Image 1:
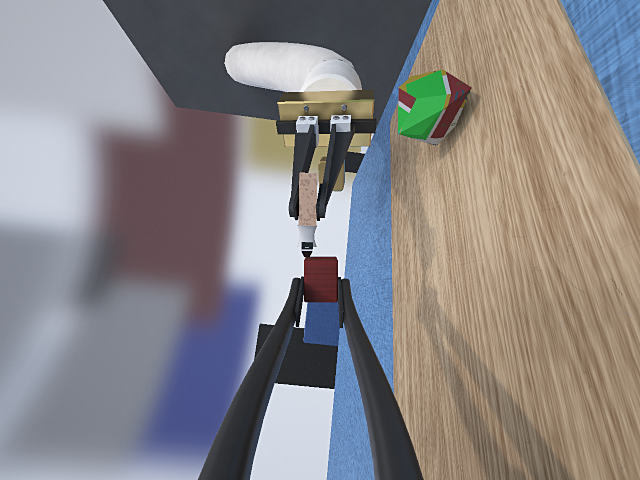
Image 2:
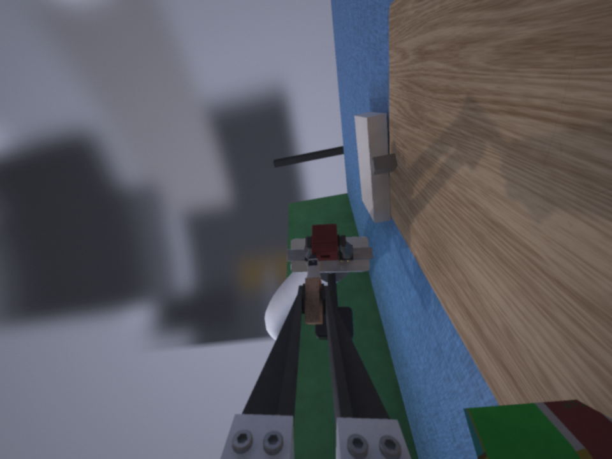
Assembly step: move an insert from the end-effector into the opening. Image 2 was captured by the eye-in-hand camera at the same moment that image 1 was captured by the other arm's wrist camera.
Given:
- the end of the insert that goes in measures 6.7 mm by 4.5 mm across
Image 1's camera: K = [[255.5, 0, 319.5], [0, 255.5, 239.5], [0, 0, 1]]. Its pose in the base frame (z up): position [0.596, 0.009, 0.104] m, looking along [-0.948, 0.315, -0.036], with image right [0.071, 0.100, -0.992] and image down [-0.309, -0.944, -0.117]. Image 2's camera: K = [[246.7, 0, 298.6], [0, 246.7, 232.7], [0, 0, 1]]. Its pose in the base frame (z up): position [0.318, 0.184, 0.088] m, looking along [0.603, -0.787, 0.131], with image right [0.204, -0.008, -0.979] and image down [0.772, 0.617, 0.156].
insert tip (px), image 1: (306, 256)
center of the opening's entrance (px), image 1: (321, 258)
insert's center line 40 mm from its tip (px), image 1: (307, 189)
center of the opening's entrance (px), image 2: (325, 256)
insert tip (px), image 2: (313, 254)
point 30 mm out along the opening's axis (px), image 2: (325, 295)
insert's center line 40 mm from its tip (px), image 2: (313, 309)
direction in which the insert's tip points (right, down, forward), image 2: [0.02, -0.89, 0.46]
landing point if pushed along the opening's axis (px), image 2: (313, 254)
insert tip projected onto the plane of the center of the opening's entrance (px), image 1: (306, 257)
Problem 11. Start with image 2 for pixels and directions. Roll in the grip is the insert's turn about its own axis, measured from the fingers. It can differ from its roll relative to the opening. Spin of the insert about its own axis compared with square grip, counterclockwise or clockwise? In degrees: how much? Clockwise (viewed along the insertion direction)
Unclear from this view: somewhere between 3° clockwise and 50° counterclockwise. A closer look or another angle would help.
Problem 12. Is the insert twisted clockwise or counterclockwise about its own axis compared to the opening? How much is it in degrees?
Hard to tell from this view: probably between 5° clockwise and 48° counterclockwise. A closer look or another angle would help.
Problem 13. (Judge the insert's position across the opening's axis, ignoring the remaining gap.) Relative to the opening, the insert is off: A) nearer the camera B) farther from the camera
A
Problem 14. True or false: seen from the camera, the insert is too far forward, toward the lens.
True
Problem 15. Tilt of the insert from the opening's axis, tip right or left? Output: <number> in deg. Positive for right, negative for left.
-1
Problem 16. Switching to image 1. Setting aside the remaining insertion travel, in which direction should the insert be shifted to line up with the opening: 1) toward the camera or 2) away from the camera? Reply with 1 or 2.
1
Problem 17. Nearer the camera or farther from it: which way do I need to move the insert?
Nearer the camera.
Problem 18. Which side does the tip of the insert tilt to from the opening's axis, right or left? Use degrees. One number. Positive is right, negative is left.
-1
